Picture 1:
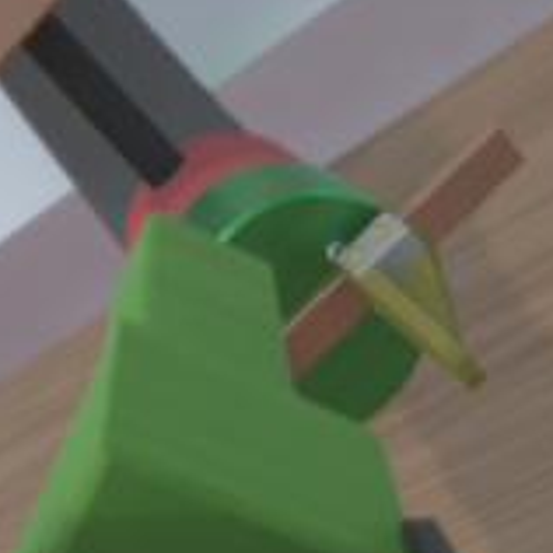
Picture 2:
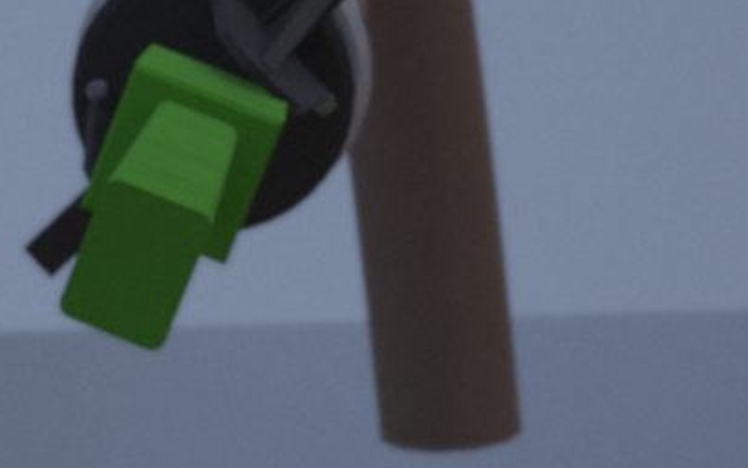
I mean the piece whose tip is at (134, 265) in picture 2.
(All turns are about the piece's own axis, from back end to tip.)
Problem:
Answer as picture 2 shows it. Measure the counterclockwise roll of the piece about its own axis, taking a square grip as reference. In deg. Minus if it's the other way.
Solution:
24
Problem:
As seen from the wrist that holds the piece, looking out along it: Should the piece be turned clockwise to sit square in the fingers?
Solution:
no
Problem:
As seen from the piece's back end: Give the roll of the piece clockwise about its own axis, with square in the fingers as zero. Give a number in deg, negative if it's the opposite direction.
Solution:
24
